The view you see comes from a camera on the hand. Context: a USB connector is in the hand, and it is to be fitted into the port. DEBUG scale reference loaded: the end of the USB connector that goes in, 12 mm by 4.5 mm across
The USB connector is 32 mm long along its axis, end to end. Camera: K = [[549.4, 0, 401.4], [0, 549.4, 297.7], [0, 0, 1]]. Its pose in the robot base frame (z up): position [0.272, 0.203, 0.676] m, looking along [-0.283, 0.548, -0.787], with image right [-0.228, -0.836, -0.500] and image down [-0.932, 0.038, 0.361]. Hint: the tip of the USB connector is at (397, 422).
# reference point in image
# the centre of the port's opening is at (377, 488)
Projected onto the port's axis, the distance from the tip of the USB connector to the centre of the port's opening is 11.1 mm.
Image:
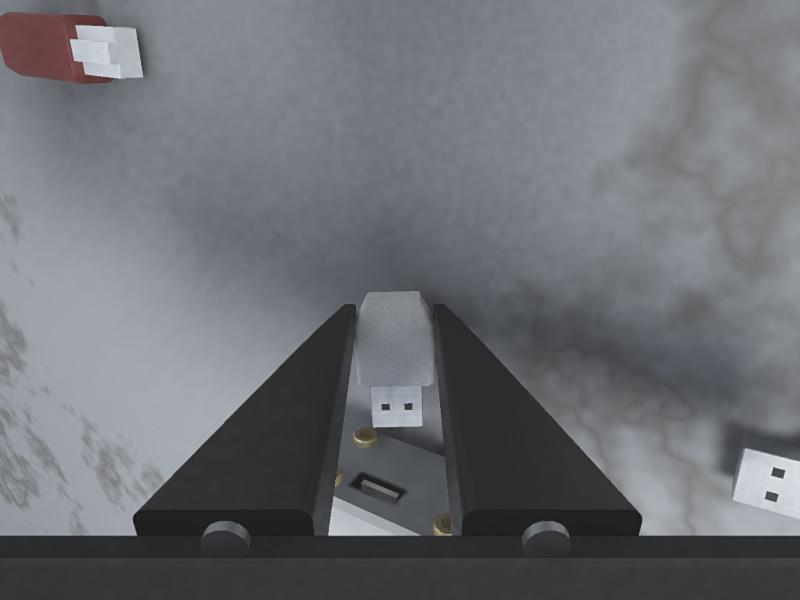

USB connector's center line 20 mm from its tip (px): (395, 347)
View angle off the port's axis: 47°
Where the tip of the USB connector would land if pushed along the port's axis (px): (398, 458)
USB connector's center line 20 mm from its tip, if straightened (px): (396, 349)
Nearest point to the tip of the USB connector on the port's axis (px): (376, 449)
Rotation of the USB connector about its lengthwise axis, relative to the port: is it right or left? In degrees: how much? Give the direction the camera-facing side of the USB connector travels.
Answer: 30° right
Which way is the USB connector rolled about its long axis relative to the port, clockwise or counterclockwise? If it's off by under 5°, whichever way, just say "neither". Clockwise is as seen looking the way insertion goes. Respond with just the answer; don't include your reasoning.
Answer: Counterclockwise
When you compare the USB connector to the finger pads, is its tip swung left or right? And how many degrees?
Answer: 2° right
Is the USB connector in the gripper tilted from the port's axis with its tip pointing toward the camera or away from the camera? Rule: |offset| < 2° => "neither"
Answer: Toward
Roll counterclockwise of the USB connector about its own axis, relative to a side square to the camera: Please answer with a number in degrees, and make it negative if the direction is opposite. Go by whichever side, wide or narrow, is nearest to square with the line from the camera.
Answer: -2
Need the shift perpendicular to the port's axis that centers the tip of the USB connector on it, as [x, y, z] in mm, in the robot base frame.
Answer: [-0.2, -0.8, 11.0]
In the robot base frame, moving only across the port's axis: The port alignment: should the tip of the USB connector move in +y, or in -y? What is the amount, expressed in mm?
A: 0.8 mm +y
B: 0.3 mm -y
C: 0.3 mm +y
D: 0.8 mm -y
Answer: D
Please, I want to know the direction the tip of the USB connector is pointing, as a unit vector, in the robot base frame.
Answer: [-0.98, 0.21, 0.04]
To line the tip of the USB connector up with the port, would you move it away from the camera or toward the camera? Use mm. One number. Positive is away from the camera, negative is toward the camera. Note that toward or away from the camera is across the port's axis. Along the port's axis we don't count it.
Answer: -9.8
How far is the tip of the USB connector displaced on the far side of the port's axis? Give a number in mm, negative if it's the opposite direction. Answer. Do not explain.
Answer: 9.8
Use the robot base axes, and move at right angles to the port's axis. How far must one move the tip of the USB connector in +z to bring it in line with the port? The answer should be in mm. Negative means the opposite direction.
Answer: 11.0
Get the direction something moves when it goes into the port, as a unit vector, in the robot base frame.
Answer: [-0.97, 0.25, 0.00]
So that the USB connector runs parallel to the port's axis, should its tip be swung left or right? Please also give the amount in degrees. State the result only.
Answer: 1° left
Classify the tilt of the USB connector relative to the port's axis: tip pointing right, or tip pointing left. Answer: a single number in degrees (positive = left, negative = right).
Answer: -1
